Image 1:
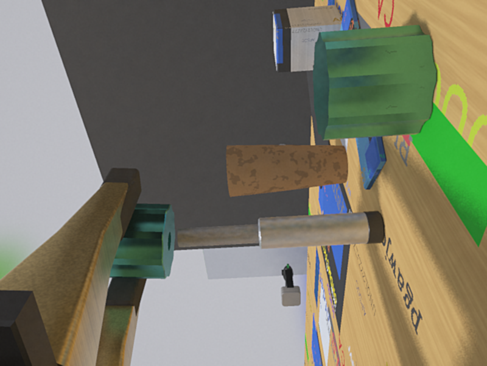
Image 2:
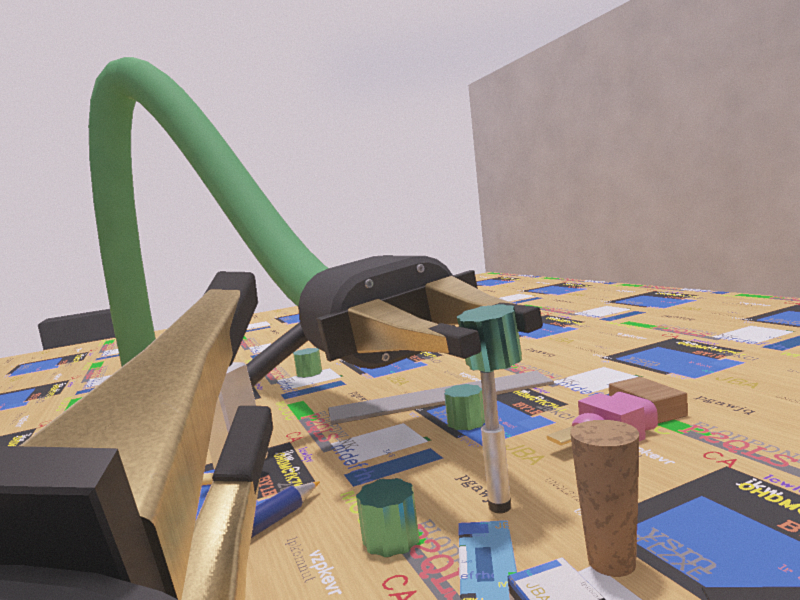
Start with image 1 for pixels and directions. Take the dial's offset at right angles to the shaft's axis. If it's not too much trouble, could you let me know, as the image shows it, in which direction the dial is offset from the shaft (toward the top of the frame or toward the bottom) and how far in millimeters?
Toward the bottom of the frame, 1.0 mm

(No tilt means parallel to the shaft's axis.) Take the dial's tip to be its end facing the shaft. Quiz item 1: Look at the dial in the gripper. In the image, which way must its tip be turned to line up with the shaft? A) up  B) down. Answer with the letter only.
A

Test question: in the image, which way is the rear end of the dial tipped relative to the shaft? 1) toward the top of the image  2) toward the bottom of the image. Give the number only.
1

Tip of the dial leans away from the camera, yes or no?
Yes

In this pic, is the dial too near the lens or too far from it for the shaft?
Too far

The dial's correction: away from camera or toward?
Toward the camera.

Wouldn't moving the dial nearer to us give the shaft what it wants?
Yes
